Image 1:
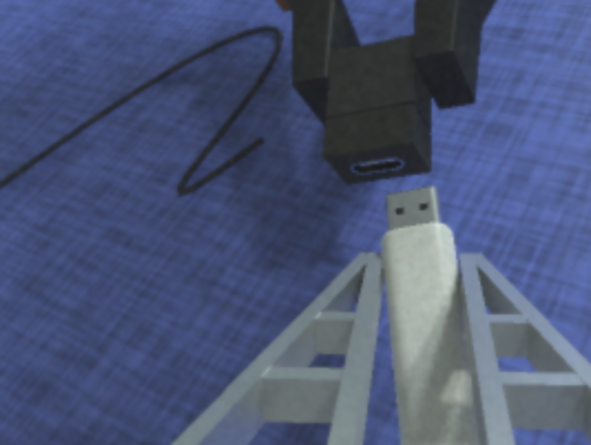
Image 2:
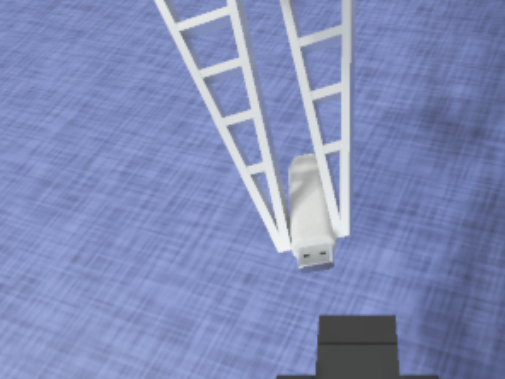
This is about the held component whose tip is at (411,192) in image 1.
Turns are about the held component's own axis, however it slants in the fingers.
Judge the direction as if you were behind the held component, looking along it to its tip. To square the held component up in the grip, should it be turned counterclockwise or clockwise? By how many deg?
11° clockwise

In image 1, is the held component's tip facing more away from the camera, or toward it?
away

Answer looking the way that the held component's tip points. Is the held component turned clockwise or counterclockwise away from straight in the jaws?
counterclockwise
